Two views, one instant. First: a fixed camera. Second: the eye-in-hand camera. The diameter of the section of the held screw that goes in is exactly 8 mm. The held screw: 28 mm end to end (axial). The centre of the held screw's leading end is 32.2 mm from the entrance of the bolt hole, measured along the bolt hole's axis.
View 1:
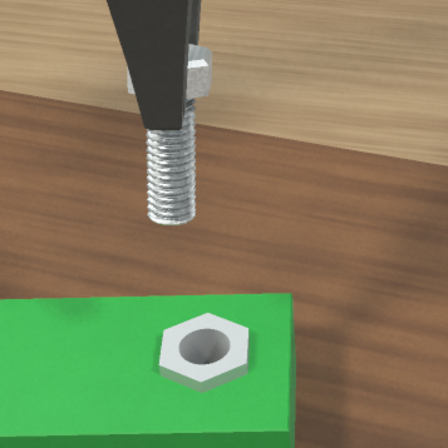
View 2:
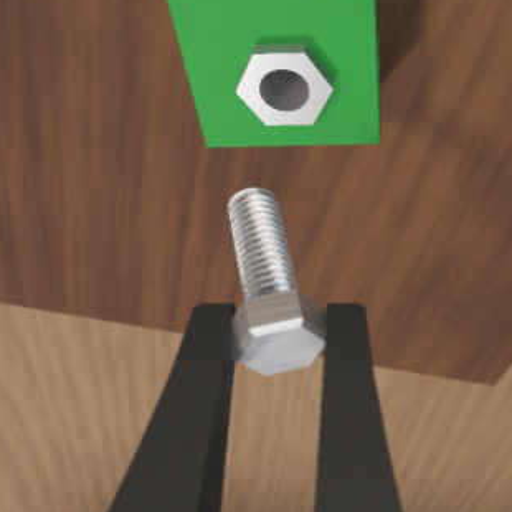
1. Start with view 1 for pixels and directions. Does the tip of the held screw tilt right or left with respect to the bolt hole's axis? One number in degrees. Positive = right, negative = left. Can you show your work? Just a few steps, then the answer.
Tip at (171, 216)
10 mm back along its center line: (171, 160)
If it were straight, that would be at (165, 167)
The difference has a component of 6.6 px right
At about 6.25 px/mm, that's 6.6 / 6.25 = 1.1 mm
Its tail end leans asin(1.1 / 10) = 6° that way, so its tip points left
So: -6
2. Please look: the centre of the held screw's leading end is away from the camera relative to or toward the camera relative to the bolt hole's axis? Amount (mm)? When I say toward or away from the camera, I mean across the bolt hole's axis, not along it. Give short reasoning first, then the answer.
View 1: tip at (171, 216), bolt hole at (204, 346)
View 2: tip at (252, 203), bolt hole at (284, 90)
Let g be the gap along the axis, d the offset away from view 1's camera, and s the offset to the right in view 1
s ≈ -2.8 mm
In view 1 it looks 22.0 mm out along the axis: 0.73 g + 0.69 d + 0.01 s = 22.0
In view 2 it looks -2.9 mm across the axis (right is positive): 0.93 d + 0.37 s = -2.9
Solving: g = 32.1 mm, d = -2.0 mm
So: toward, 2.0 mm
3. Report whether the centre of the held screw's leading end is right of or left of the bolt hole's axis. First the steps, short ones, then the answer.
Tip at (171, 216), bolt hole at (204, 346)
Gap along the axis ≈ 32.2 mm
Pushed straight in, it lands at (189, 355)
Its miss has a component of 15.7 px left
Scale that way ≈ 5.53 px/mm
Offset = 15.7 / 5.53 = 2.8 mm
So: left
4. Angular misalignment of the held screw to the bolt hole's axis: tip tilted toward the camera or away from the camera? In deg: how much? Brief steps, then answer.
If it were straight, the held screw would be seen about 53° from end-on
It's seen about 65° from end-on
Its tail end leans 65 - 53 = 12° away from the camera, so its tip points toward the camera
So: toward, 12°
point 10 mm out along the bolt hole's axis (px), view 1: (199, 305)
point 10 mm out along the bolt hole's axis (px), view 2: (280, 125)
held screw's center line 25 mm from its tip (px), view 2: (279, 333)
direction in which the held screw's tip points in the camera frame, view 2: [-0.24, -0.81, 0.53]
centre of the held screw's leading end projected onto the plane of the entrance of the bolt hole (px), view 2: (269, 79)
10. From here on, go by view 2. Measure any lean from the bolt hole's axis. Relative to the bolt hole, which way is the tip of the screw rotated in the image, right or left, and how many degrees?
Left, 14 degrees
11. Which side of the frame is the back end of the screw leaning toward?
Right
